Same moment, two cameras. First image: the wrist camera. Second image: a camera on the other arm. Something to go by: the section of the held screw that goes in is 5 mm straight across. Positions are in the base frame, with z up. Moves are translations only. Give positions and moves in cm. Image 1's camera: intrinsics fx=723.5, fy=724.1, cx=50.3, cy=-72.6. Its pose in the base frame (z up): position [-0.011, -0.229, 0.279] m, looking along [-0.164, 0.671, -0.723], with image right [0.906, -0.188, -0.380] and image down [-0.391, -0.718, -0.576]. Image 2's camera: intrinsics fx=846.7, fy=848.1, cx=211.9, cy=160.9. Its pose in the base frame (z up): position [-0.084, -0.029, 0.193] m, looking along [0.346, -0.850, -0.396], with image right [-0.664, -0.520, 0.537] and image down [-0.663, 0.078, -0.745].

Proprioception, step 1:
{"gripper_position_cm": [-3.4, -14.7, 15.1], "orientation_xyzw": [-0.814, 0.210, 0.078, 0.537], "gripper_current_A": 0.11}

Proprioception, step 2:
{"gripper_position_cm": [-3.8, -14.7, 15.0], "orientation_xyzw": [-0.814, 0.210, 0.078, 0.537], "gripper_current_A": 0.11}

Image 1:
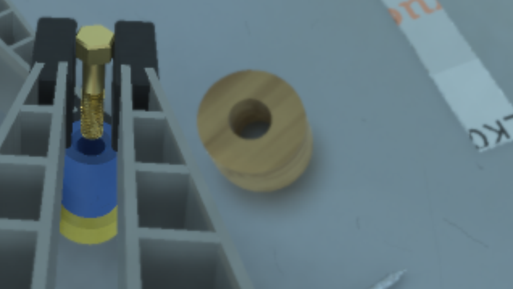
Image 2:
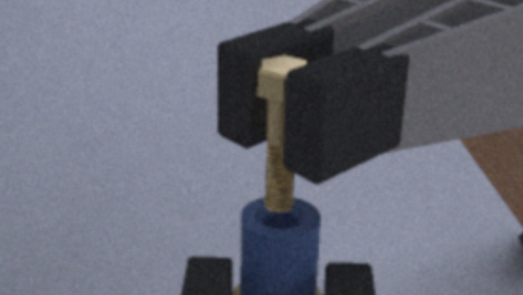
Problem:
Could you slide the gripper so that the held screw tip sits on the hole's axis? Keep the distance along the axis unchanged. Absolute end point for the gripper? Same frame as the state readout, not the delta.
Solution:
[-3.8, -14.7, 15.0]

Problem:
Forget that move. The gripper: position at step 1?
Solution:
[-3.4, -14.7, 15.1]

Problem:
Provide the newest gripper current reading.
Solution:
0.11 A
